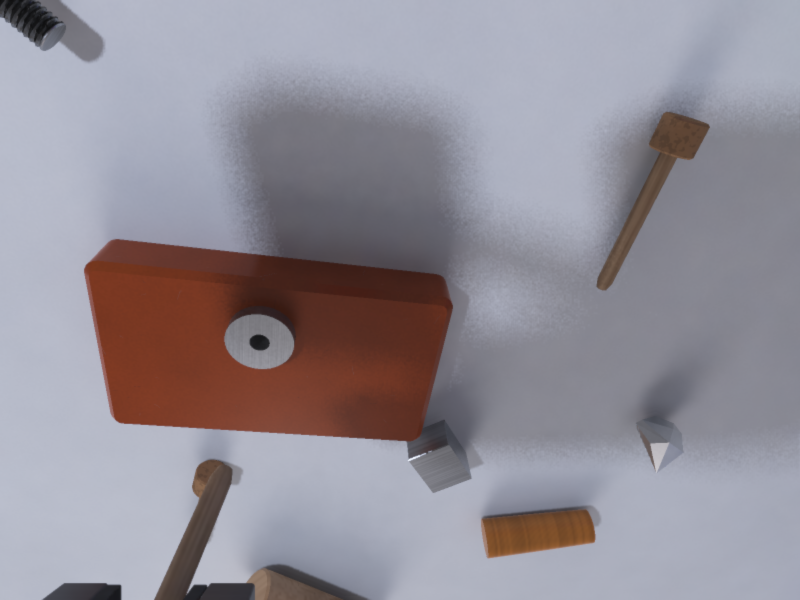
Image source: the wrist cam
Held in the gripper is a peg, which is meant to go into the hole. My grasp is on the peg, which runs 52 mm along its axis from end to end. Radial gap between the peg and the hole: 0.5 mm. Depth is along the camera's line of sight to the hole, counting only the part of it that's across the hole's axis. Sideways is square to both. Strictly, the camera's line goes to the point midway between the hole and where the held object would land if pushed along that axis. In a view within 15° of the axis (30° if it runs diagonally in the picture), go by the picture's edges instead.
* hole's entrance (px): x=259, y=342
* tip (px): x=225, y=469
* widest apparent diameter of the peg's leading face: 15 px
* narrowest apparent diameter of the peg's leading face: 10 px
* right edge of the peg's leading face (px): x=232, y=471
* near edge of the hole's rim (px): x=261, y=334
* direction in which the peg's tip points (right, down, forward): [0.06, -0.53, 0.85]
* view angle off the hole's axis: 38 deg
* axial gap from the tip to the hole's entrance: 43.6 mm
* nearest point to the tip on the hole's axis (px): x=224, y=467
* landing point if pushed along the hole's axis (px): x=259, y=344
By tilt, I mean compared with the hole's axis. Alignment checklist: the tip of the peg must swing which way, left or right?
left
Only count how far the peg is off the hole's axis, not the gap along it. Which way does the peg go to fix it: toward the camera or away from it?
Toward the camera, 0.7 mm.
